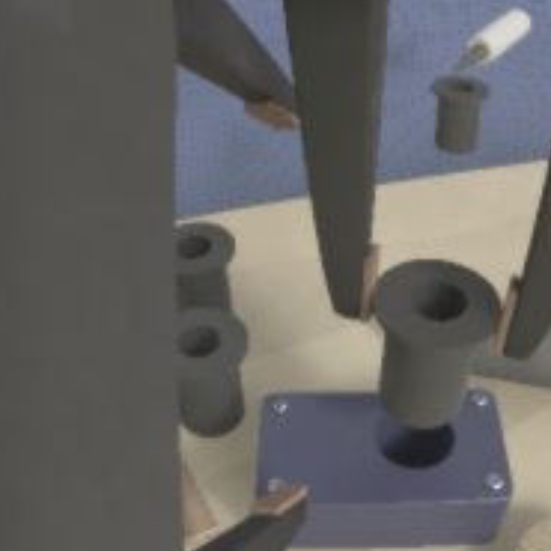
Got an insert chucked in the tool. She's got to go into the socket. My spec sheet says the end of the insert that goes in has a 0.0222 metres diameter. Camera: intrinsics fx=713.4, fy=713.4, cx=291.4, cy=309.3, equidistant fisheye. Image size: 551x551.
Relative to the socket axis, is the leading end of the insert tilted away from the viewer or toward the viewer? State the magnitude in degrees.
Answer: 0°
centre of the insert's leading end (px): x=420, y=394
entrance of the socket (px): x=414, y=436
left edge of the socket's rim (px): x=374, y=430
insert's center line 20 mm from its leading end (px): x=430, y=339
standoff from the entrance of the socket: 17.5 mm
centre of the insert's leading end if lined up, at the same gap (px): x=420, y=394
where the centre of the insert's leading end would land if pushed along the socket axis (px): x=414, y=435
